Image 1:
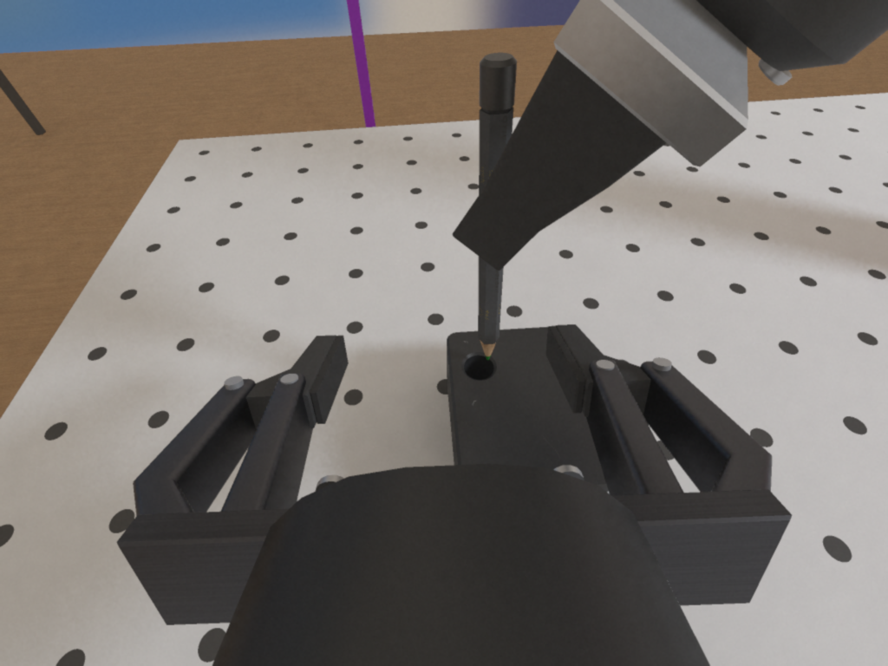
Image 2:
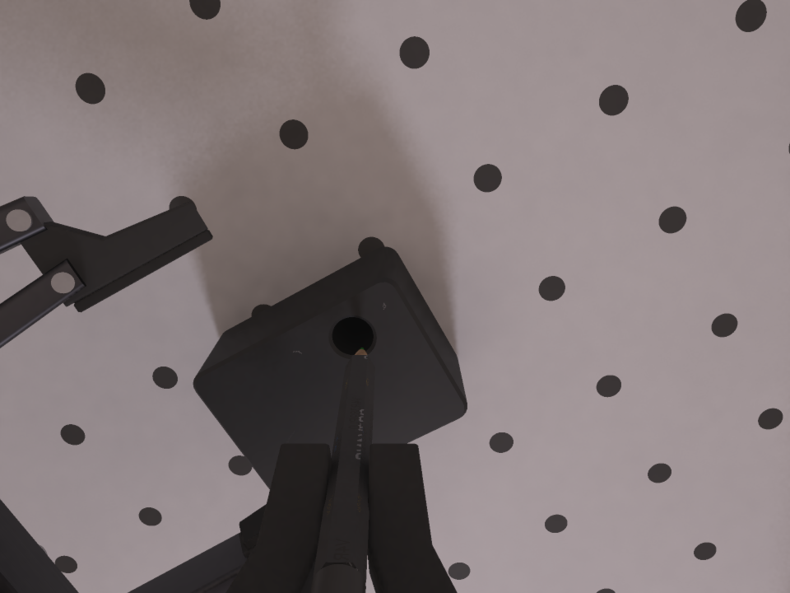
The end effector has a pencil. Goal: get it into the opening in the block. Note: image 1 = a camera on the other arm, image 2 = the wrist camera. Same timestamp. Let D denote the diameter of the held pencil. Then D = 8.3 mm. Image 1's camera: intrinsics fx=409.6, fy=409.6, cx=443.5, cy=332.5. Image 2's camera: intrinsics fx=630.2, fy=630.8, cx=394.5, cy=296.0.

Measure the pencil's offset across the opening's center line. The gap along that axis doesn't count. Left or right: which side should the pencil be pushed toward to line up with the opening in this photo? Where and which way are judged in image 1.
left
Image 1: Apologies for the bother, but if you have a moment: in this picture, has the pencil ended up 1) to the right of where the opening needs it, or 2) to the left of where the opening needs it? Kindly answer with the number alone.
1
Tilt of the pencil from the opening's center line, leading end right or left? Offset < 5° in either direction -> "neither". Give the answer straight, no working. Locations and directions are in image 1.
neither
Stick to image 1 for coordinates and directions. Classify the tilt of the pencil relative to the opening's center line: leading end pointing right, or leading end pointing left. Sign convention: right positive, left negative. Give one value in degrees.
3
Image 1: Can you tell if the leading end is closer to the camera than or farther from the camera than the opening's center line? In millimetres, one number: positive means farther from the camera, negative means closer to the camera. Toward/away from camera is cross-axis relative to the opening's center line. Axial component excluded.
2.0
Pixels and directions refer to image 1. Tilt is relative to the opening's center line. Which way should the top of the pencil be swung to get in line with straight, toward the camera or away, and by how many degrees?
Toward the camera, 2°
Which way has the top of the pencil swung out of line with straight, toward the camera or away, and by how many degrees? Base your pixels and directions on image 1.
Away from the camera, 2°
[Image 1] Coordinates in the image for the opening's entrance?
(479, 365)
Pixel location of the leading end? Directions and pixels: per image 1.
(487, 359)
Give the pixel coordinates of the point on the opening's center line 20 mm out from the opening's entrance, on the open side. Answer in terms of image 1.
(481, 334)
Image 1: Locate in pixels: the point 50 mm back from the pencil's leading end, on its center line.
(491, 261)
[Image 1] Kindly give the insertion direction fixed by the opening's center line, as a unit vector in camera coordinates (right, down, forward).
[0.01, 0.65, 0.76]
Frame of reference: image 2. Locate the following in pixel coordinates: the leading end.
(362, 348)
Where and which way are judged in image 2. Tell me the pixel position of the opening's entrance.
(352, 337)
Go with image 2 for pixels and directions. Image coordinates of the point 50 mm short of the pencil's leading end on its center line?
(353, 433)
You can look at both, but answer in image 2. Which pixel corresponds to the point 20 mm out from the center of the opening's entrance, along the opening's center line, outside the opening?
(347, 367)
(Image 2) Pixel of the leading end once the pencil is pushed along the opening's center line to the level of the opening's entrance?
(362, 345)
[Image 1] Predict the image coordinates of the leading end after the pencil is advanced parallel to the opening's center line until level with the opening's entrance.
(487, 362)
